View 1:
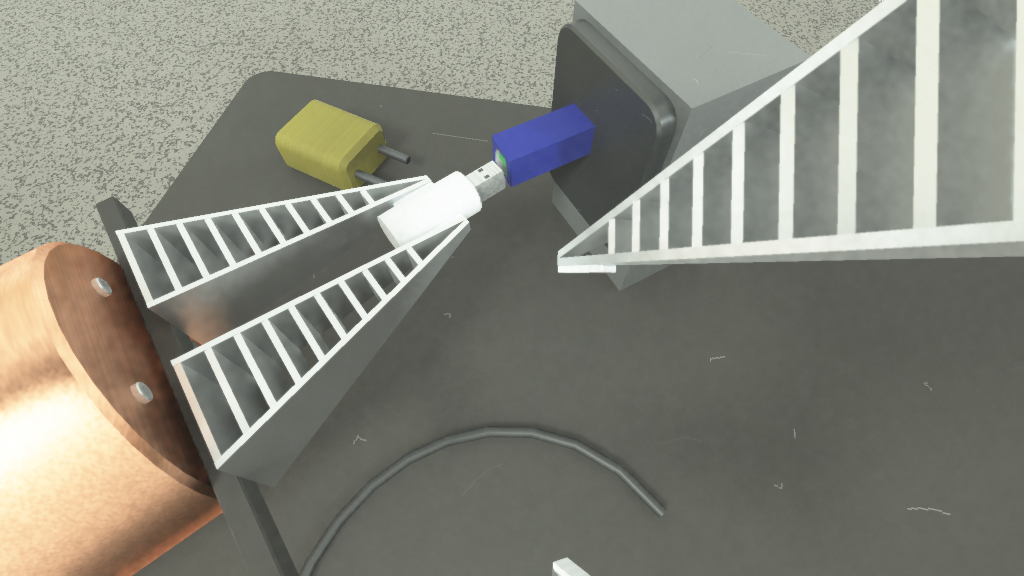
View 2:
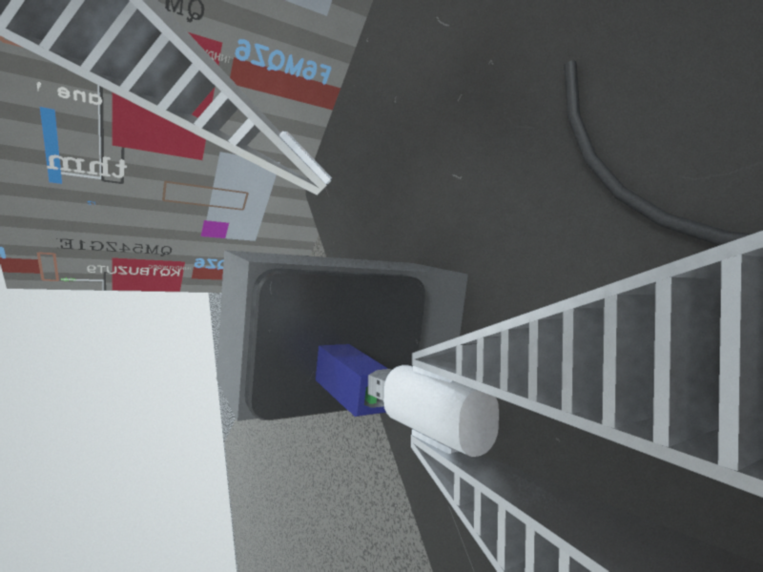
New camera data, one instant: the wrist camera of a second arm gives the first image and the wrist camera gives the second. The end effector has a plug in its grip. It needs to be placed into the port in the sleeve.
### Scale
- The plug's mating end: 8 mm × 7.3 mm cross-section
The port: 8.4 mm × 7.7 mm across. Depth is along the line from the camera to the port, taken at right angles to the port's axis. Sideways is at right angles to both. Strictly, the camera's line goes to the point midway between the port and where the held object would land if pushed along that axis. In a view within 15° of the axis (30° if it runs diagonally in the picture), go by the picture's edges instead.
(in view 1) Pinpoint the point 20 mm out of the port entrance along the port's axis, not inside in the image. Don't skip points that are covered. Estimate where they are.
(448, 183)
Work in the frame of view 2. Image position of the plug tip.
(378, 383)
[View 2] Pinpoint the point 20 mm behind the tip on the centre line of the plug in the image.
(419, 398)
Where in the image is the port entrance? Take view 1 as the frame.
(501, 161)
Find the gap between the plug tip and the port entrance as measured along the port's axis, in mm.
4.0
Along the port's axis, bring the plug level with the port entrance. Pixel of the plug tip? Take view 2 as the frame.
(371, 378)
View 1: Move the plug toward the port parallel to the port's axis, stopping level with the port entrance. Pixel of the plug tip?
(509, 168)
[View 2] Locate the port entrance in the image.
(375, 394)
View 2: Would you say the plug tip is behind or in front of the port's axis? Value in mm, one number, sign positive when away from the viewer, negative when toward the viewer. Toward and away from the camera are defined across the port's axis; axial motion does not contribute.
-4.8
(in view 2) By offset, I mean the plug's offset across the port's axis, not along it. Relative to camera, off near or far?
Near
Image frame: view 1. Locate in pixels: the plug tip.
(498, 172)
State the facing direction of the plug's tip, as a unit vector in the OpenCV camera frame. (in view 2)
[-0.51, -0.01, 0.86]
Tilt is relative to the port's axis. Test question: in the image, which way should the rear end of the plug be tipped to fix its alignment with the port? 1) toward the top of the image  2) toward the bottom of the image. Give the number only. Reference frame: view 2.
2
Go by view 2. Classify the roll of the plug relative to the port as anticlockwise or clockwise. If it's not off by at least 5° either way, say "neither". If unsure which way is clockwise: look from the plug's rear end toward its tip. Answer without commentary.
neither
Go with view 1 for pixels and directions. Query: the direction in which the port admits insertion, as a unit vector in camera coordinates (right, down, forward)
[0.88, -0.42, 0.23]
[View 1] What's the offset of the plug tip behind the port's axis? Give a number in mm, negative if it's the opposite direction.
-5.1
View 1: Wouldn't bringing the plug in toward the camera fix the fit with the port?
No
